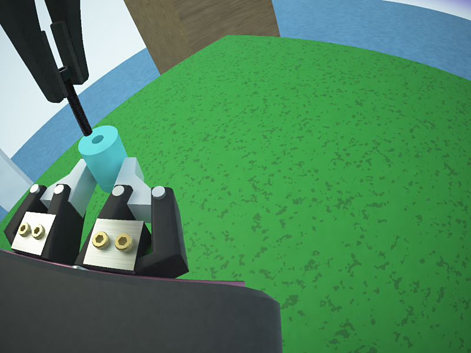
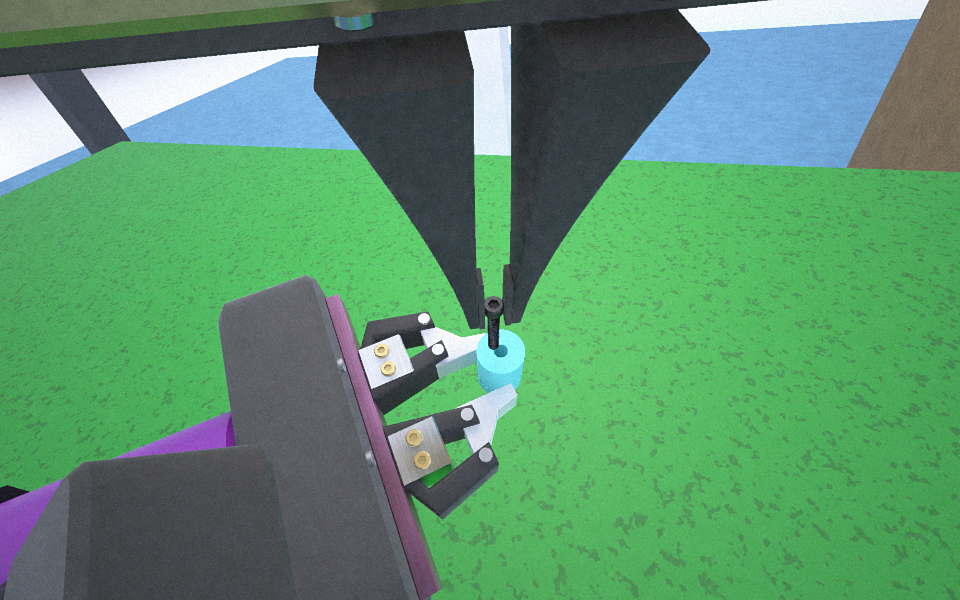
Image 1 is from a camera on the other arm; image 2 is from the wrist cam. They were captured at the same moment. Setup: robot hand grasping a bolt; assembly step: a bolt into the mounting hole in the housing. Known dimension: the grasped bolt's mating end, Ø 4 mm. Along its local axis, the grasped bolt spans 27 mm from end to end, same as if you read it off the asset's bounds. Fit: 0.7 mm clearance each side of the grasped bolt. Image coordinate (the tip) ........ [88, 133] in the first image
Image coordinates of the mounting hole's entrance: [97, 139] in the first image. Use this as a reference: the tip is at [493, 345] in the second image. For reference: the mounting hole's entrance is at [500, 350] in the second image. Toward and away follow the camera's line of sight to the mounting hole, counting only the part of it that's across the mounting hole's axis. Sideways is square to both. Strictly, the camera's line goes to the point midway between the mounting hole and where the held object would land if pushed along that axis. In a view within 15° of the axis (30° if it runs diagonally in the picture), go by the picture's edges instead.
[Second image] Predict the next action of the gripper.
Shift the bolt 2.7 mm to the right. Then push it straight in.
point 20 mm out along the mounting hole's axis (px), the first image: [79, 96]
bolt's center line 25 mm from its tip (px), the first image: [63, 75]
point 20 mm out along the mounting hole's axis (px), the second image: [502, 324]
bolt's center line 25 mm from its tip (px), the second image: [493, 308]
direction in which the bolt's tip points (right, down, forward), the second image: [0.03, 0.53, 0.85]
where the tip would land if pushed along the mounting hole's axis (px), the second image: [493, 351]
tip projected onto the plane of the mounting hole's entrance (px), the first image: [93, 143]
